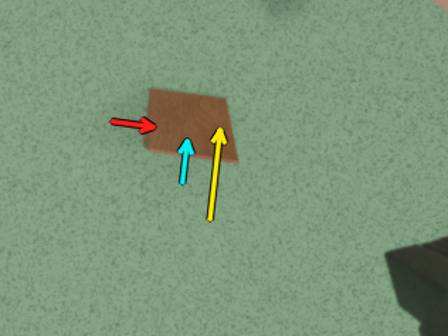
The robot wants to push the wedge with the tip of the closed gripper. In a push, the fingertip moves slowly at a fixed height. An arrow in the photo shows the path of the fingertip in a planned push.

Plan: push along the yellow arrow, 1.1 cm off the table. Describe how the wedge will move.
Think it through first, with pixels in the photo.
The push goes from [210, 219] to [220, 130].
In the photo, it goes mostly up.
The center of mass is at [187, 131].
The push's line passes right of the center of mass.
Pushing up, right of the center of mass, turns it counterclockwise.
Answer: It slides, and turns counterclockwise by about 25° (seen from above).
